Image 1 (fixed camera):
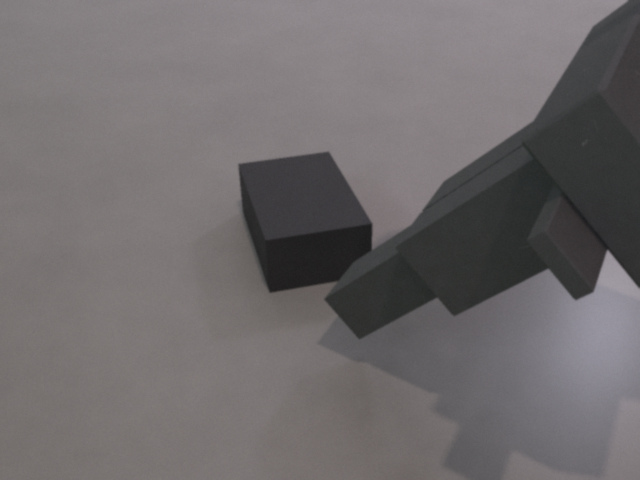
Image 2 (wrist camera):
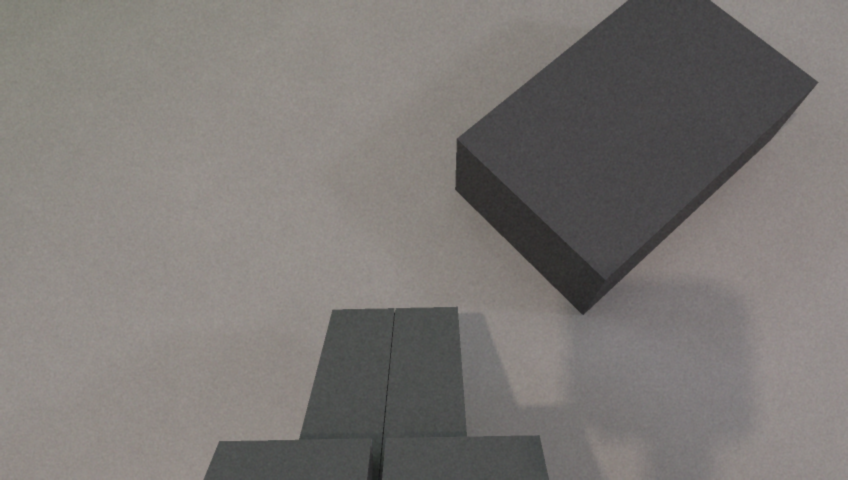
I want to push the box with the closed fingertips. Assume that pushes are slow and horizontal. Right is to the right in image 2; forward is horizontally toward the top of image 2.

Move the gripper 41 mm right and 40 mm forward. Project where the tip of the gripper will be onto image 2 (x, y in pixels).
[563, 189]

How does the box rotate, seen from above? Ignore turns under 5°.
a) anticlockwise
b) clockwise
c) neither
c
